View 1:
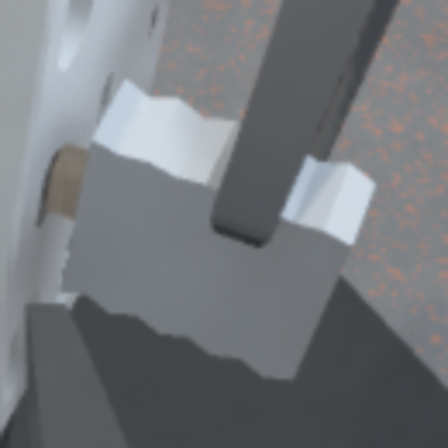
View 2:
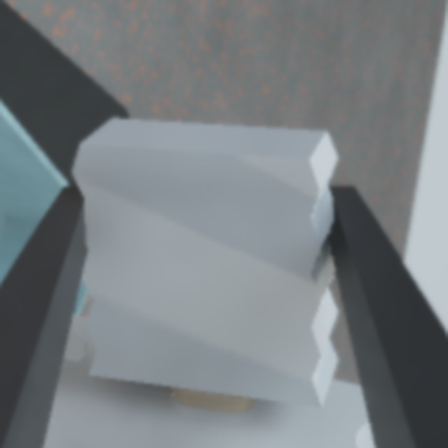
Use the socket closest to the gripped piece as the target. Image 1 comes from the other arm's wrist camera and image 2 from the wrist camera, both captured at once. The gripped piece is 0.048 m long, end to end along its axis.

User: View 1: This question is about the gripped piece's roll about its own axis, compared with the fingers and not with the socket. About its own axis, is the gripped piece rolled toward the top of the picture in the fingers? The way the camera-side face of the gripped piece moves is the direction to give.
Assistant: Yes
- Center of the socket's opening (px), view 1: (48, 188)
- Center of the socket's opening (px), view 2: (211, 393)

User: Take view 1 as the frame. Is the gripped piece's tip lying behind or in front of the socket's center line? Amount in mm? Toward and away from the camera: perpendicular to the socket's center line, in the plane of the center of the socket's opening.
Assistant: Behind, 0.3 mm
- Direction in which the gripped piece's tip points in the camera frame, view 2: [0.04, 0.96, 0.29]
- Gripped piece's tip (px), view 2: (215, 398)
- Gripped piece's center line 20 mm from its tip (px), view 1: (168, 220)
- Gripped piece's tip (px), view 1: (56, 175)
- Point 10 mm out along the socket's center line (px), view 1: (104, 209)

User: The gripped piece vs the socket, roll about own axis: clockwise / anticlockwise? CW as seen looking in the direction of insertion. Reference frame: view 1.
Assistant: Anticlockwise
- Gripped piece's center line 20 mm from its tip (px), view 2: (210, 295)

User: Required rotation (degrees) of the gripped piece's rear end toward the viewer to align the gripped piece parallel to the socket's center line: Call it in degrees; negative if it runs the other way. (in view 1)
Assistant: +2

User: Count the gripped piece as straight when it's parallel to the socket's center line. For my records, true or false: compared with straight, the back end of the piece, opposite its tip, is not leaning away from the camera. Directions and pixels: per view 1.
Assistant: False

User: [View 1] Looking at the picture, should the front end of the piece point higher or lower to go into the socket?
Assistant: lower
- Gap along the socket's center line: 0.5 mm
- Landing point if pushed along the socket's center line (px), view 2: (215, 401)
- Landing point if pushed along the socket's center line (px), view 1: (54, 175)
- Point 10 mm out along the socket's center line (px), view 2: (211, 343)

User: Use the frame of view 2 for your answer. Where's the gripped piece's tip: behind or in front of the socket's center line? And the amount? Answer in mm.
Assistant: In front, 2.4 mm

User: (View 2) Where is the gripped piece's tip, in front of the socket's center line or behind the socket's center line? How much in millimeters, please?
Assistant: In front, 2.4 mm

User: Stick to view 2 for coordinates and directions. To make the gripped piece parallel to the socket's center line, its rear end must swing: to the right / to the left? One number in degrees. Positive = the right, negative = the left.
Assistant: +2
